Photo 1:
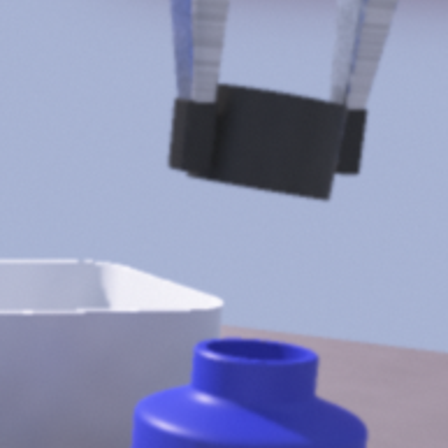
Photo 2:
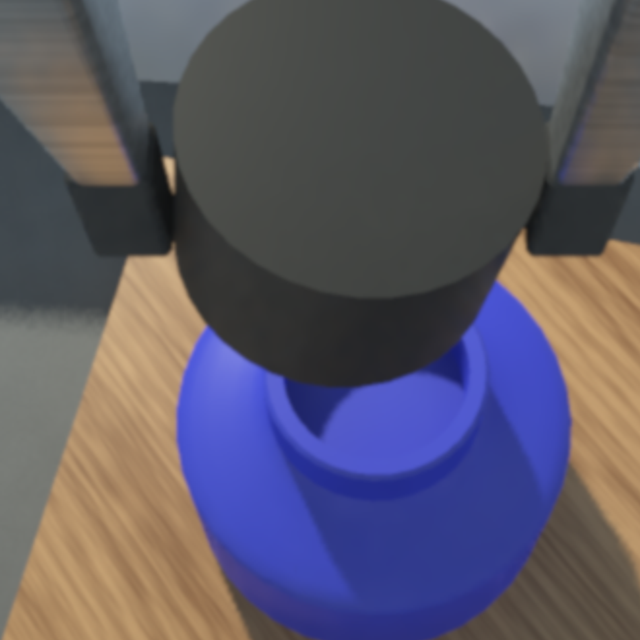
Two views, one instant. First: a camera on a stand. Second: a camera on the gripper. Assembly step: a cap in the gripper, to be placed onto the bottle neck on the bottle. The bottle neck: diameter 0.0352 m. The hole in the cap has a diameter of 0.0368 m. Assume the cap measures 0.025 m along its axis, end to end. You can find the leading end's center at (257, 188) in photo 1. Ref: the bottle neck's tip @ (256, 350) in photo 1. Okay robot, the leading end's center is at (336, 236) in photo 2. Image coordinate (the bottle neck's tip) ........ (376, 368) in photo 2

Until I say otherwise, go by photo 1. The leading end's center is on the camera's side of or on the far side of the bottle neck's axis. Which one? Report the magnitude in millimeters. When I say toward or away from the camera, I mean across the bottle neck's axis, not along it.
4.5 mm to the camera's side

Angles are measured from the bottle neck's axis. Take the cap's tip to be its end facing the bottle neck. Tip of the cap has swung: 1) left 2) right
1

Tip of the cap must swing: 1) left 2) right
2

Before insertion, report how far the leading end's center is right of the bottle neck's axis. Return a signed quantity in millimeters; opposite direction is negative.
-3.8

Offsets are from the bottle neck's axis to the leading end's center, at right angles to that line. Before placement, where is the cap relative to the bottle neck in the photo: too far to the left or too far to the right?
It's too far to the left.

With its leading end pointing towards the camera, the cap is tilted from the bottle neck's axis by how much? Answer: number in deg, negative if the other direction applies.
4

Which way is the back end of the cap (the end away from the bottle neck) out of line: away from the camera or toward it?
Away from the camera
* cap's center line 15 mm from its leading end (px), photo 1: (267, 133)
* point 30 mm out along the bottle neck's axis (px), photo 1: (266, 244)
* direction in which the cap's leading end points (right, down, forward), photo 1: [-0.17, 0.97, 0.17]
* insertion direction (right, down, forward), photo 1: [-0.06, 0.97, 0.23]
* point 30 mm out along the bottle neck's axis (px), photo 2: (380, 282)
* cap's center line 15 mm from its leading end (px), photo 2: (351, 175)
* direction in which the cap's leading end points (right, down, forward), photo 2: [-0.12, 0.46, 0.88]
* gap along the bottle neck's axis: 45.4 mm
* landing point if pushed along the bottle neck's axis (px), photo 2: (338, 375)
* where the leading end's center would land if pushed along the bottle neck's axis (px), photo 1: (242, 351)
